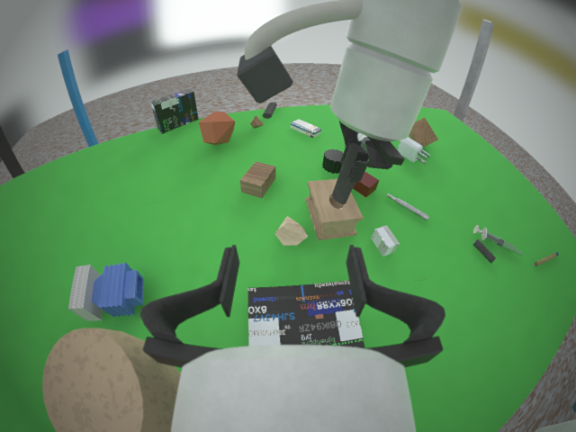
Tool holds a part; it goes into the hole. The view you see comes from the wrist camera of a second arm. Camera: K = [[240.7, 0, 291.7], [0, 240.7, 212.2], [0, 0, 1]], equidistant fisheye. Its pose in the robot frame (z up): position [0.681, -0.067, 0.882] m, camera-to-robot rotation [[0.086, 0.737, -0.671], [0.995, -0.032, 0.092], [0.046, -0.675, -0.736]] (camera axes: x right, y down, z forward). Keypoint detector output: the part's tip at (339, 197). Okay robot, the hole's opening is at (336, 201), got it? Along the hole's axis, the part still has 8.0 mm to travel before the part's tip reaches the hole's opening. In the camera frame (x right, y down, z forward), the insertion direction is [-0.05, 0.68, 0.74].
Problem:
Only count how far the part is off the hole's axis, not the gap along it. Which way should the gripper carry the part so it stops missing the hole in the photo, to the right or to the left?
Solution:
It should carry it to the left.
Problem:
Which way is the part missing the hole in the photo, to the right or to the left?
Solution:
It's missing it to the right.
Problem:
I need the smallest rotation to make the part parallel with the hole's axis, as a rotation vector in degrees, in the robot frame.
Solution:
[4, -4, 0]
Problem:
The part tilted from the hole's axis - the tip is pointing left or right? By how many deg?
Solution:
6° left
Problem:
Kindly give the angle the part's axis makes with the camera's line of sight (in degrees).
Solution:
46
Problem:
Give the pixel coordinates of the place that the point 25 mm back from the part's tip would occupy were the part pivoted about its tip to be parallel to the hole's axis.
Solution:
(344, 178)
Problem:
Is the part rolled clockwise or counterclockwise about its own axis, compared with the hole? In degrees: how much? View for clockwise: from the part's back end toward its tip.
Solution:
26° counterclockwise
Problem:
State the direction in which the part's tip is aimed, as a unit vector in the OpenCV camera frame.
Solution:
[-0.13, 0.62, 0.77]
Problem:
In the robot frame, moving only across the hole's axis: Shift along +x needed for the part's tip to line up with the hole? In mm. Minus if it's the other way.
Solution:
-3.5
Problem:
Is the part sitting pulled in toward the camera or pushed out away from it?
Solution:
Pulled in toward the camera, 3.0 mm.
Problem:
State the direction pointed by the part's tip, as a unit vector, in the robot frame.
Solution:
[-0.07, -0.08, -0.99]
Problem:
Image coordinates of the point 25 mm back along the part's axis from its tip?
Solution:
(346, 179)
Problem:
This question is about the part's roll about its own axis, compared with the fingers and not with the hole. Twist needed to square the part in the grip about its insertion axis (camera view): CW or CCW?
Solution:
CW
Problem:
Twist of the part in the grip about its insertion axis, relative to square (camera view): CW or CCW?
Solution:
CCW
